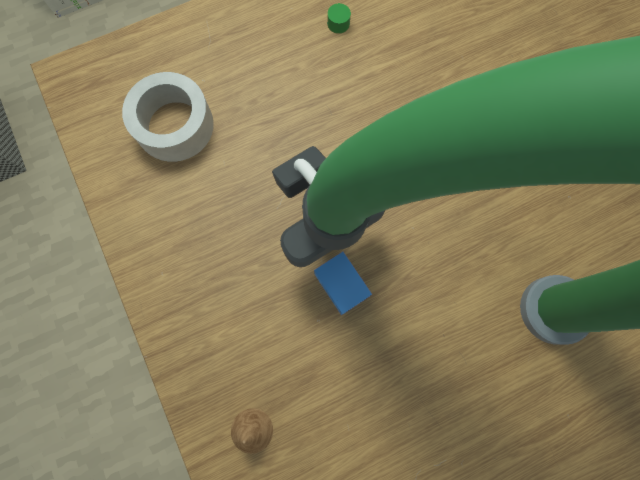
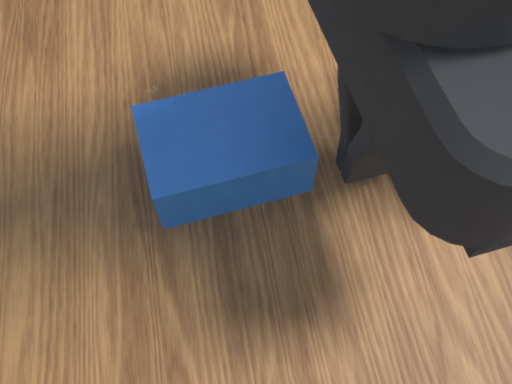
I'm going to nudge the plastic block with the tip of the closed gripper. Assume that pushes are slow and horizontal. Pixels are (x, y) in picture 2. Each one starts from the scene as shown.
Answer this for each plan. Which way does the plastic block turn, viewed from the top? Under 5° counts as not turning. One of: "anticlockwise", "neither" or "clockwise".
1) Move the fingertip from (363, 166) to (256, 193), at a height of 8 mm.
clockwise
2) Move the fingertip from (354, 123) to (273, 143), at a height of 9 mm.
neither
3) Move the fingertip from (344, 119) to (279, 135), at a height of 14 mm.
neither
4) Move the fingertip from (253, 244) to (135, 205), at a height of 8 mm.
clockwise
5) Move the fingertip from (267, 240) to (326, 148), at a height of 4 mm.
anticlockwise
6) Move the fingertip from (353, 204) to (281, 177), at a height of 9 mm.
anticlockwise
